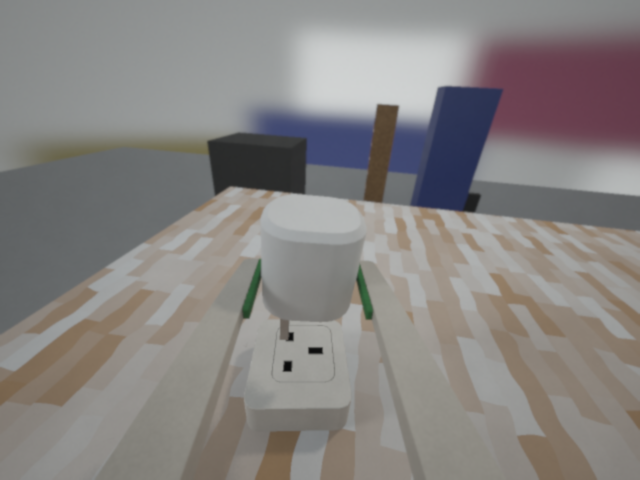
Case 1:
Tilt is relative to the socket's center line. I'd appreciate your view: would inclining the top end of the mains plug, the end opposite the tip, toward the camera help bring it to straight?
No
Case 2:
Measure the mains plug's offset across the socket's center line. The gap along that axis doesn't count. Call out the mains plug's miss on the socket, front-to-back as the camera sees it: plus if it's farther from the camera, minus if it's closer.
-10 mm
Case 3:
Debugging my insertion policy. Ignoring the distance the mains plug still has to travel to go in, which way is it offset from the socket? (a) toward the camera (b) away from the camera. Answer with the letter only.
a
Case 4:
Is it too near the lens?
Yes
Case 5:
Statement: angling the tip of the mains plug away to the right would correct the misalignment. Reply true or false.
true
